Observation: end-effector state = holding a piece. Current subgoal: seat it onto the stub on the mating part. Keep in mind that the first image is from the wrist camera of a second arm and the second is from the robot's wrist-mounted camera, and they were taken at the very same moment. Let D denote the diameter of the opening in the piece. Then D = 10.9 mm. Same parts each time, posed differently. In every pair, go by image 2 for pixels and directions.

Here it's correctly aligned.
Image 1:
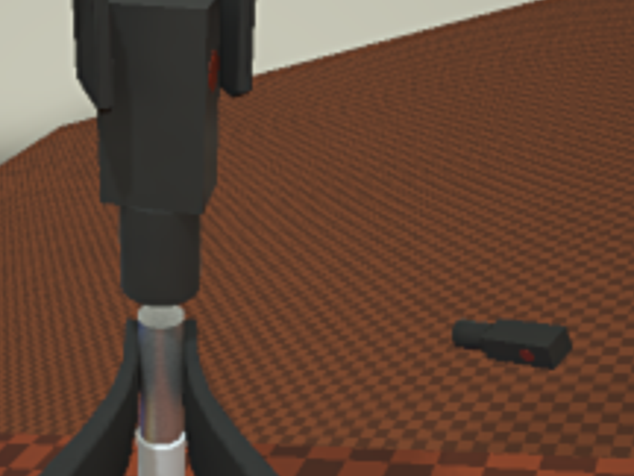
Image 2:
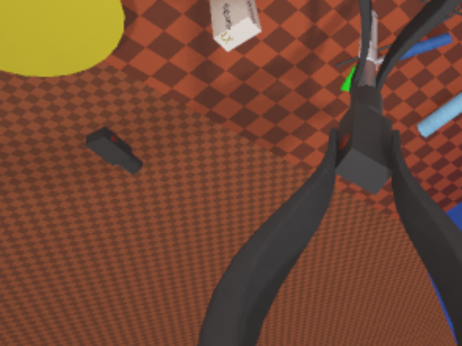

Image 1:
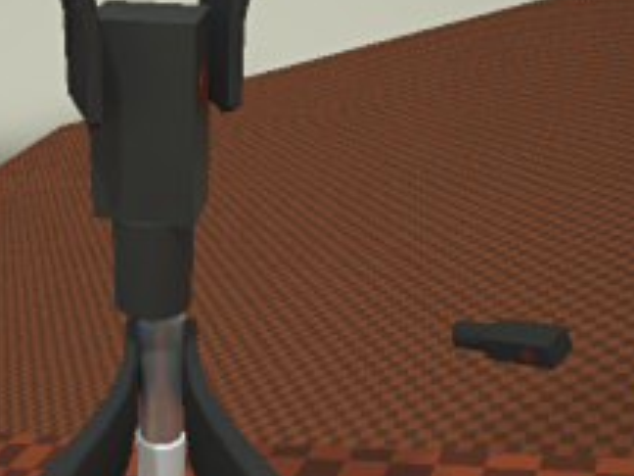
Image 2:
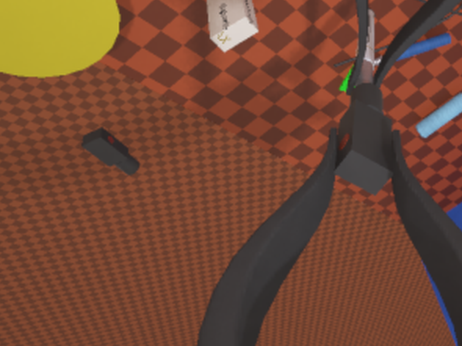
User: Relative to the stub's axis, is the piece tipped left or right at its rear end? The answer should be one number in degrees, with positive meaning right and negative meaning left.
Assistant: -0.2
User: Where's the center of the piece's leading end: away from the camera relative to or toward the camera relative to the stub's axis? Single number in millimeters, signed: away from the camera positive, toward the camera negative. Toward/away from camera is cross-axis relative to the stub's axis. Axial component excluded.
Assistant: -0.2
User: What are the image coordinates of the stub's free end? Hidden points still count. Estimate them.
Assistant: (363, 93)
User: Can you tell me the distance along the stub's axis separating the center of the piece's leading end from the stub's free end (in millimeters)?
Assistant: 4.2 mm

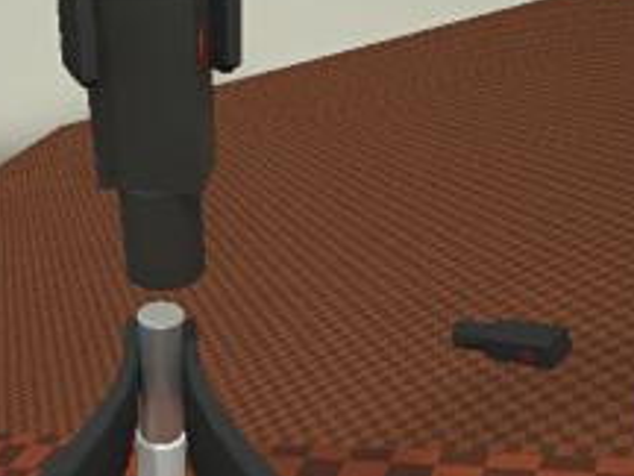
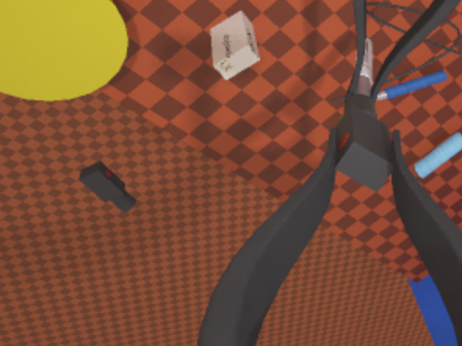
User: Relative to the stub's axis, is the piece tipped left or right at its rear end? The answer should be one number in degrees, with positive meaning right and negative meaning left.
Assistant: +3.7
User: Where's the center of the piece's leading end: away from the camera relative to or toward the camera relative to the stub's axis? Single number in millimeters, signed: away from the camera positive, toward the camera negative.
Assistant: -1.3
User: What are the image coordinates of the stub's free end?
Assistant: (361, 102)
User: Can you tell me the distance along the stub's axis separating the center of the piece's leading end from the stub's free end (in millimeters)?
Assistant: 12.1 mm
